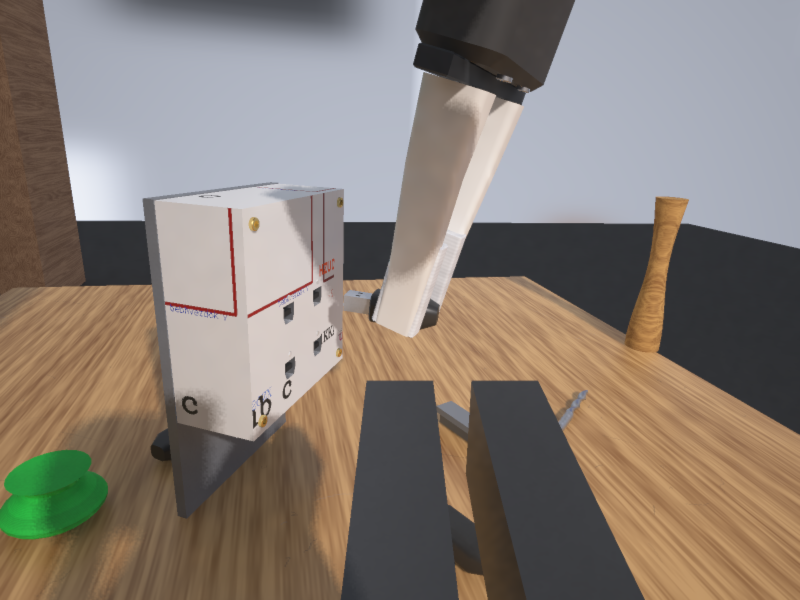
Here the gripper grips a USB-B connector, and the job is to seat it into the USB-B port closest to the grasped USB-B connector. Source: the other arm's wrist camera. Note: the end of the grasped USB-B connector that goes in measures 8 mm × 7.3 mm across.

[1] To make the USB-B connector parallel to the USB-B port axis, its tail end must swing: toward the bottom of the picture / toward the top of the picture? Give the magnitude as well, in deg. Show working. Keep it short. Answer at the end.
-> Leading end at (345, 300)
30 mm back along its center line: (414, 311)
If it were straight, that would be at (413, 310)
The difference has a component of 0.7 px toward the bottom of the picture
At about 2.42 px/mm, that's 0.7 / 2.42 = 0.3 mm
Its tail end leans asin(0.3 / 30) = 1° that way, so its leading end points toward the top of the picture
Final answer: 1° up
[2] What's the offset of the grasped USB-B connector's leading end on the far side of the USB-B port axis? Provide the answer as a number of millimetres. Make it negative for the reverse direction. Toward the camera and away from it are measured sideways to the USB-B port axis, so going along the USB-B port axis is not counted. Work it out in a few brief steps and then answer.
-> Leading end at (345, 300), USB-B port at (317, 296)
Gap along the axis ≈ 13.5 mm
Pushed straight in, it lands at (317, 296)
Its miss has a component of 0.0 px to the far side
Scale that way ≈ 1.0 px/mm
Offset = 0.0 / 1.0 = 0.0 mm
Final answer: 0.0
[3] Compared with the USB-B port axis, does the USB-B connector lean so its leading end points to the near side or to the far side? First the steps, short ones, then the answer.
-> Leading end at (345, 300)
30 mm back along its center line: (414, 311)
If it were straight, that would be at (413, 310)
The difference has a component of 2.2 px to the far side
At about 0.6 px/mm, that's 2.2 / 0.6 = 3.7 mm
Its tail end leans asin(3.7 / 30) = 7° that way, so its leading end points to the near side
Final answer: near side
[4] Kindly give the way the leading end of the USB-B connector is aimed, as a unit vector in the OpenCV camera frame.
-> [-0.98, -0.15, 0.16]
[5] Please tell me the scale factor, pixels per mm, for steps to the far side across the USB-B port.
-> 1.0
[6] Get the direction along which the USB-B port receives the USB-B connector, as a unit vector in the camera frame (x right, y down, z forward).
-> [-0.95, -0.14, 0.28]
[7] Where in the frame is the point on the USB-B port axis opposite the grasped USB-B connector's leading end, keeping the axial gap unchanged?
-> (345, 300)
